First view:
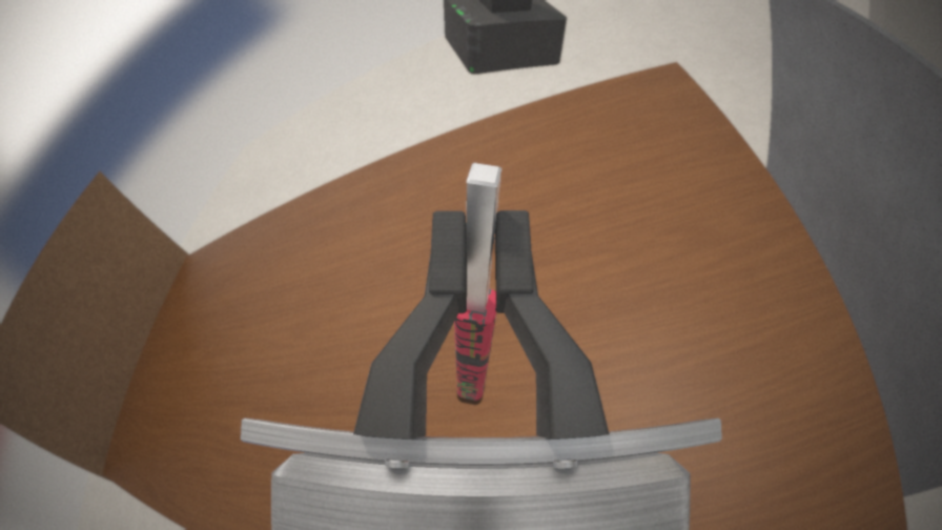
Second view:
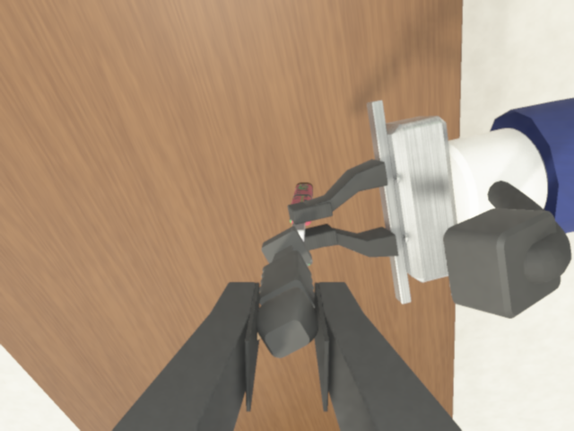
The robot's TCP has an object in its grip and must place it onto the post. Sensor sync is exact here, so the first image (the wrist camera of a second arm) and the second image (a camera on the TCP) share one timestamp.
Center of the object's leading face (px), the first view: (500, 48)
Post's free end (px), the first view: (484, 172)
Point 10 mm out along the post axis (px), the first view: (486, 136)
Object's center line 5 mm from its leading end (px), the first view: (501, 24)
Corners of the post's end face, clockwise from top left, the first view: (474, 162), (499, 166), (495, 183), (468, 179)
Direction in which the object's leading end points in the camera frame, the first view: [0.00, 0.53, 0.85]
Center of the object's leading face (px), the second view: (287, 250)
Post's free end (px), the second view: (297, 237)
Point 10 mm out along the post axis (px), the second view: (296, 242)
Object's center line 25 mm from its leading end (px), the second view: (287, 267)
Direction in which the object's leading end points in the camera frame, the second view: [0.00, -0.20, 0.98]
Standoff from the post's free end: 28.4 mm
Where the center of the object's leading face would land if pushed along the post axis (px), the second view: (290, 234)
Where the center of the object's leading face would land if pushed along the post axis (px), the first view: (492, 163)
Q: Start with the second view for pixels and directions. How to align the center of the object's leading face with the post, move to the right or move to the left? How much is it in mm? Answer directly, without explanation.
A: Right, 3.6 mm
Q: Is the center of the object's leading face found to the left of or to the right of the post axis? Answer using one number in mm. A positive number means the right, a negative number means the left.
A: -3.6
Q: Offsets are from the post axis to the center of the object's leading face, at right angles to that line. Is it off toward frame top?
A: Yes
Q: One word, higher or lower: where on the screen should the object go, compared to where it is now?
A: lower
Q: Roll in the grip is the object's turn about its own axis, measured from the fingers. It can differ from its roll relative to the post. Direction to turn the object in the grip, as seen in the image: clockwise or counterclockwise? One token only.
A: clockwise
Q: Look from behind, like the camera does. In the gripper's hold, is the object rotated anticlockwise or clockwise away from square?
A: It's rotated anticlockwise by 29 degrees.
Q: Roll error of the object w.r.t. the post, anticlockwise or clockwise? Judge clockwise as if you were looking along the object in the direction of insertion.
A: Anticlockwise
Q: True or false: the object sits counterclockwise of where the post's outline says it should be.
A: True.
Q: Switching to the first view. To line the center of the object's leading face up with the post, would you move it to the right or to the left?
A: Left
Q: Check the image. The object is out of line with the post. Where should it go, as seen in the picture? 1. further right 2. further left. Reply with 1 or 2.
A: 2
